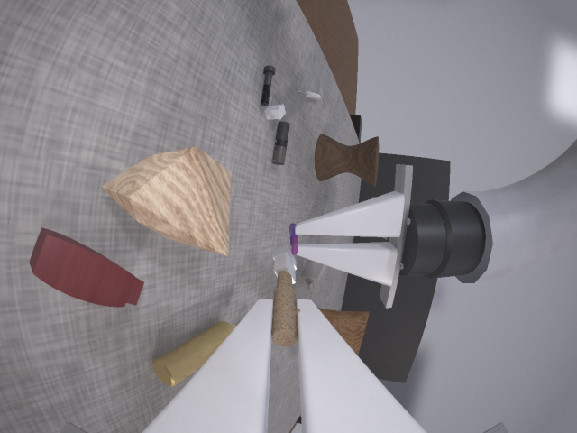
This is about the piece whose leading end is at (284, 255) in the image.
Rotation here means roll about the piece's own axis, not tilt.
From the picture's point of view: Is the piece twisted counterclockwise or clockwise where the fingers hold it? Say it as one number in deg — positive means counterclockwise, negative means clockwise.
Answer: 27
